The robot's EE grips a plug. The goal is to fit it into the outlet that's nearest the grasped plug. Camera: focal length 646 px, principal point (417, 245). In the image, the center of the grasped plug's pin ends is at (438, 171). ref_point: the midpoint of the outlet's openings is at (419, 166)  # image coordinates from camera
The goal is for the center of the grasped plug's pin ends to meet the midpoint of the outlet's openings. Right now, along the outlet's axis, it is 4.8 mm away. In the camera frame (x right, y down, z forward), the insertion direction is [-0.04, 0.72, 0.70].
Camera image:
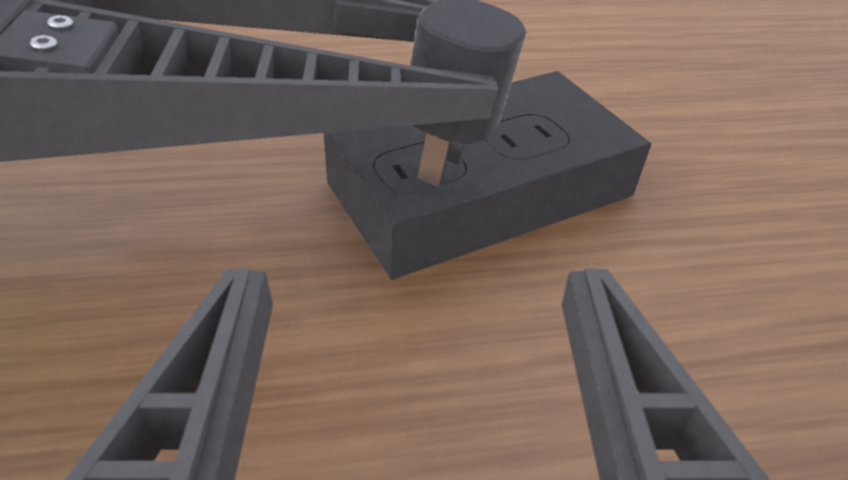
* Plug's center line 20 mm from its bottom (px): (453, 108)
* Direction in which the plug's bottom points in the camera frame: [-0.16, 0.72, 0.68]
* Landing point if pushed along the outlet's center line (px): (437, 185)
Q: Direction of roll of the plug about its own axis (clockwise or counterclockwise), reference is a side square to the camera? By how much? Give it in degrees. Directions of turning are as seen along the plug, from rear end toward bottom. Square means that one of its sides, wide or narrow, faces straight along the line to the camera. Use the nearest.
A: 17° clockwise
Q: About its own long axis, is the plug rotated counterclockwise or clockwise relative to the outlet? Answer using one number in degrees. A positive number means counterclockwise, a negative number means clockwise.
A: 36
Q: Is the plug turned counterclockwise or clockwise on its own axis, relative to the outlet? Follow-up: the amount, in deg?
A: 36° counterclockwise
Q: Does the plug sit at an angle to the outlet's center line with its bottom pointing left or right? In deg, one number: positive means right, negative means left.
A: -7
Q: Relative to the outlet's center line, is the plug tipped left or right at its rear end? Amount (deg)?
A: 7° right
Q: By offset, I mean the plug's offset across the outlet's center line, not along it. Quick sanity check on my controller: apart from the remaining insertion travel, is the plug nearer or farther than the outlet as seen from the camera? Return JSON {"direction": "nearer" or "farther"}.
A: {"direction": "nearer"}
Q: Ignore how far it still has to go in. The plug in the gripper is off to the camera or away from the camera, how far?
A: To the camera, 8.2 mm.
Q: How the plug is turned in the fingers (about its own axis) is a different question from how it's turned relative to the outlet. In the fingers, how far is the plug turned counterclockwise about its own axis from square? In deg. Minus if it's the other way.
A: -29
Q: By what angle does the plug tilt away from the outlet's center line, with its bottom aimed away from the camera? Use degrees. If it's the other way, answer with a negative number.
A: -1
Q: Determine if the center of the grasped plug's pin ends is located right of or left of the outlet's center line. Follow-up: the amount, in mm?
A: 5.4 mm right
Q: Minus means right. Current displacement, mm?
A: -5.4 mm
